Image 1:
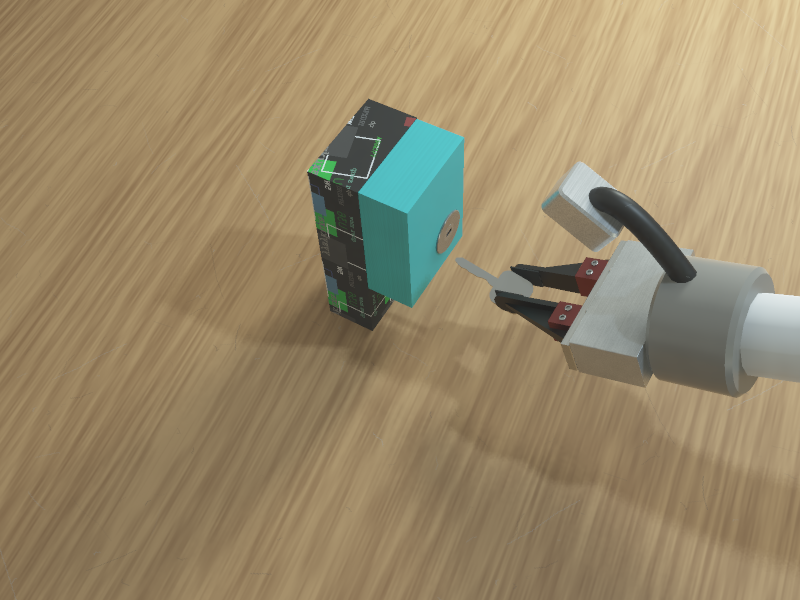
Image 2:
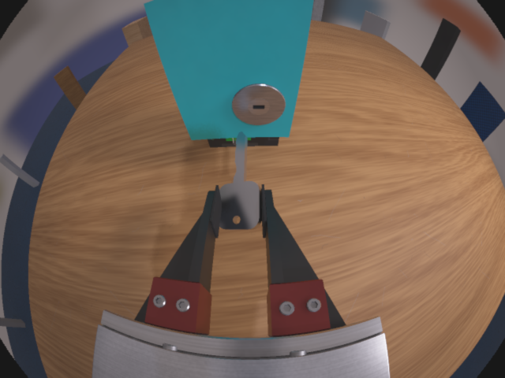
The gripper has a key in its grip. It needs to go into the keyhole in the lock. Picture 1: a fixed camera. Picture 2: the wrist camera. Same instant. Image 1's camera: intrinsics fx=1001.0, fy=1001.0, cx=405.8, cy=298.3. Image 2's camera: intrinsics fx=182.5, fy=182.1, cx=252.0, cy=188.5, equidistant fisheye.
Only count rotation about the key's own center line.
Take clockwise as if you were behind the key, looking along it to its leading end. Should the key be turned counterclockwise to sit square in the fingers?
no

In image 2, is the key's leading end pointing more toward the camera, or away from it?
away

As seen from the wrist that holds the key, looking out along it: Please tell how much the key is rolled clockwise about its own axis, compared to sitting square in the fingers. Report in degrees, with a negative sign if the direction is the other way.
-24

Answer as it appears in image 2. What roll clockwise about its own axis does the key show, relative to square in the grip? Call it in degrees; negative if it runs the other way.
-24
